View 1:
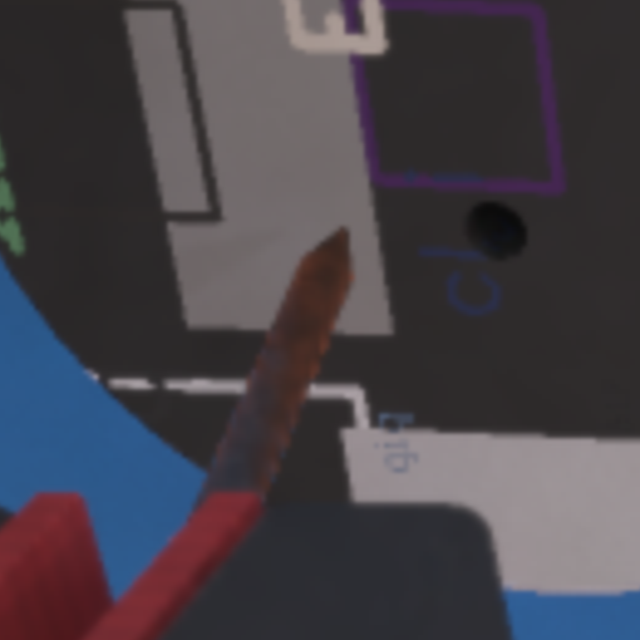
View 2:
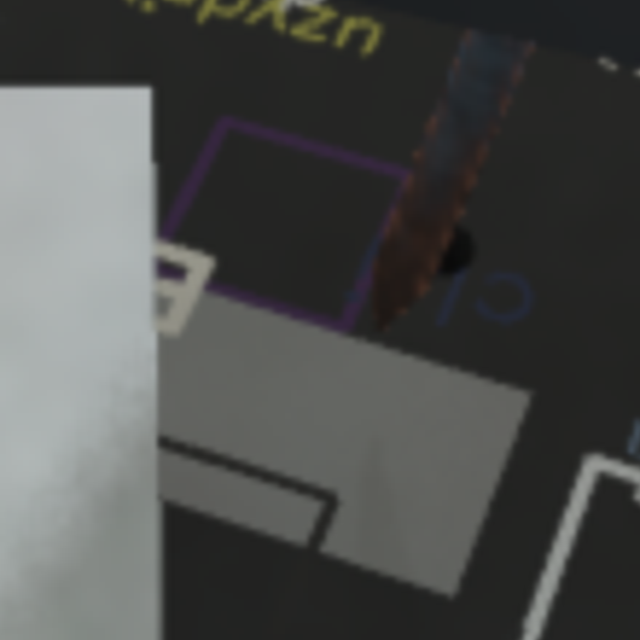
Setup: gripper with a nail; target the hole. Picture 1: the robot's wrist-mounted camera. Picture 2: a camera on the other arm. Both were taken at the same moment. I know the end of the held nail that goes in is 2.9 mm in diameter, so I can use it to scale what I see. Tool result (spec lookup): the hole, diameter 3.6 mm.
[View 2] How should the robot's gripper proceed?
Tilt the nail's tail end 13° left, pivoting on its tip. Move the nail 3 mm right and 7 mm away from the camera. Then slide it straight in.
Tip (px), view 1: (344, 229)
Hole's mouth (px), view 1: (495, 231)
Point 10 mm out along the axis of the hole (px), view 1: (440, 297)
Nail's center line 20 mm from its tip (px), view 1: (253, 445)
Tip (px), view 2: (378, 328)
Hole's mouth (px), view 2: (440, 248)
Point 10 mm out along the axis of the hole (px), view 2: (449, 114)
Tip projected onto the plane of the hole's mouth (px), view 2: (377, 360)
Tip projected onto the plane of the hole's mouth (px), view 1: (359, 213)
